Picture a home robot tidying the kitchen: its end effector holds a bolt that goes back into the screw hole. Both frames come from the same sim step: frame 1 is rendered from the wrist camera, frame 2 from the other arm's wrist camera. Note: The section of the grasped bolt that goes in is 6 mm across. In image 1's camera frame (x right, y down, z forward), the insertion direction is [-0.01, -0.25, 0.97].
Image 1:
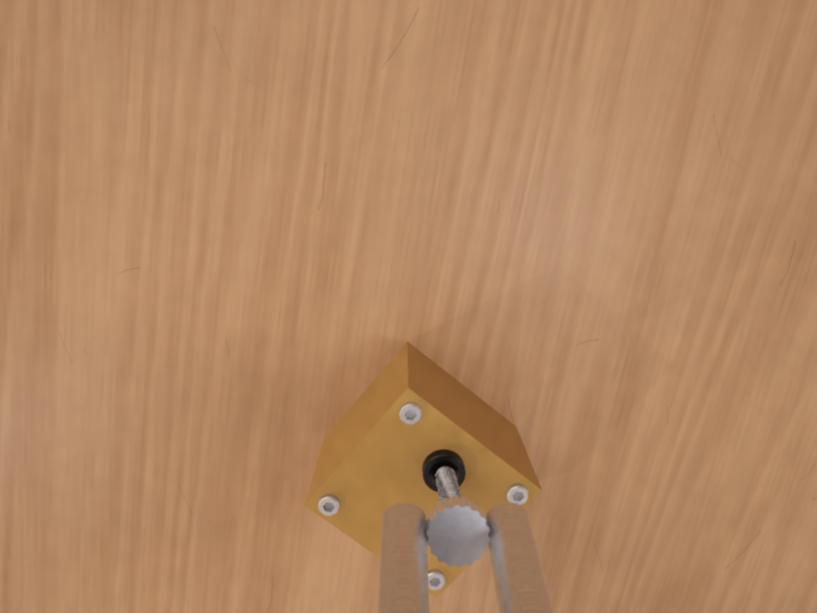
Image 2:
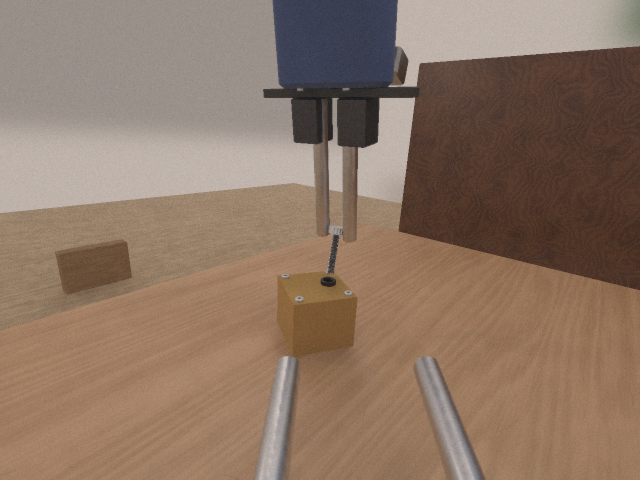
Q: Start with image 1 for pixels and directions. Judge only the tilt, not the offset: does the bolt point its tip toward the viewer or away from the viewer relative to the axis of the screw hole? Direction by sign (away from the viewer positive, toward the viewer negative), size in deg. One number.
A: 11
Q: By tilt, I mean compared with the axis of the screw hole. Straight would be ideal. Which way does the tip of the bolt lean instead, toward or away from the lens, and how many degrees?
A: Away from the lens, 11°
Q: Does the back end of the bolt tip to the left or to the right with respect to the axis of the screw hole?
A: Right
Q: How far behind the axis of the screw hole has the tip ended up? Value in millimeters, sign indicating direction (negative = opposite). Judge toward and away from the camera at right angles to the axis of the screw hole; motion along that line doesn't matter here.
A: -2.4
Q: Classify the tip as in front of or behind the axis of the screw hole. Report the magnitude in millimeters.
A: 2.4 mm in front
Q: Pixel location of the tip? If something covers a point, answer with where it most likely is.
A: [445, 476]
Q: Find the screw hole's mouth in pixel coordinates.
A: [444, 474]
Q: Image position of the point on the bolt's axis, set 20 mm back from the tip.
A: [451, 503]
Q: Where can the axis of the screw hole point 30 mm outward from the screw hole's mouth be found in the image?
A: [451, 537]
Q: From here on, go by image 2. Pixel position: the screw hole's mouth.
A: [328, 279]
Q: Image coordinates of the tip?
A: [330, 273]
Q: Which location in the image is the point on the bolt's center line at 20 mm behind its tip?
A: [334, 249]
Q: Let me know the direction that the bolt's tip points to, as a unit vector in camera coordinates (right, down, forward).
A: [-0.15, 0.98, 0.15]
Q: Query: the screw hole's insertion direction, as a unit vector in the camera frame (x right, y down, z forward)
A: [-0.06, 0.95, 0.31]
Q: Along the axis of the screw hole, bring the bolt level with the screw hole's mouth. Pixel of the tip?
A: [330, 278]
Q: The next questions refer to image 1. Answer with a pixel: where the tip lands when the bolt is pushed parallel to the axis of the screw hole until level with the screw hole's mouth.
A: [444, 467]
